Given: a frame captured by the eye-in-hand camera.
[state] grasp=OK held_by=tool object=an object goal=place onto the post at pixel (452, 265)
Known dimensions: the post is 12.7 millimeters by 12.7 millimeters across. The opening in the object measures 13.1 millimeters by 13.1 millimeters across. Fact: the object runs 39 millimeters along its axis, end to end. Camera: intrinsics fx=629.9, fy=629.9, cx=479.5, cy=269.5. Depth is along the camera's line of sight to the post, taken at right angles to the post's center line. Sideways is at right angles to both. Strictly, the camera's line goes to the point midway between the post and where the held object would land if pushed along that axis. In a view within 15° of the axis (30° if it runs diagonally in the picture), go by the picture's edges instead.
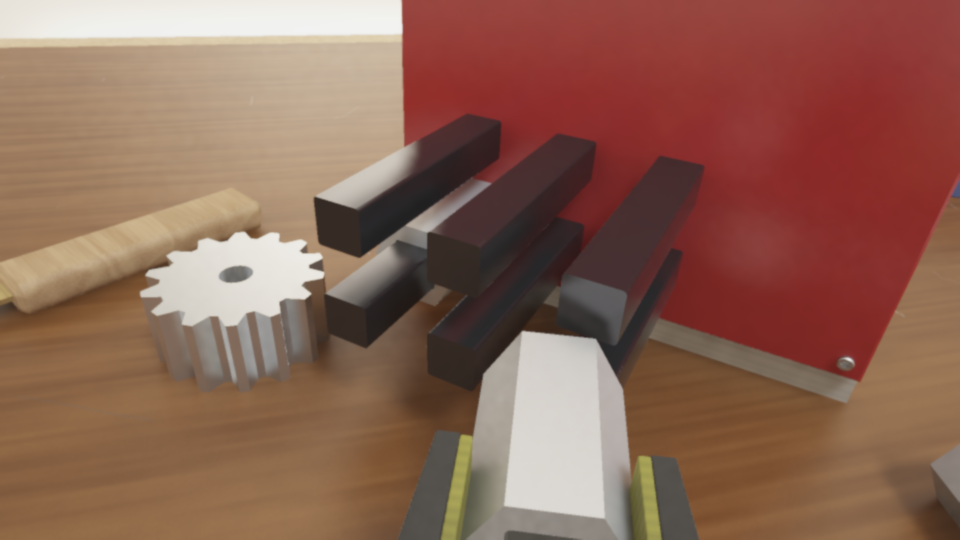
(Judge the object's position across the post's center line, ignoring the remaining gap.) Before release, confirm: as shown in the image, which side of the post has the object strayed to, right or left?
Right
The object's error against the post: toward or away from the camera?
Away
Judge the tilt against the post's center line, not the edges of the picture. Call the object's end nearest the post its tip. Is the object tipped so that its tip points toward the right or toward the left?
Its tip points toward the left.
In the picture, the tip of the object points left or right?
left
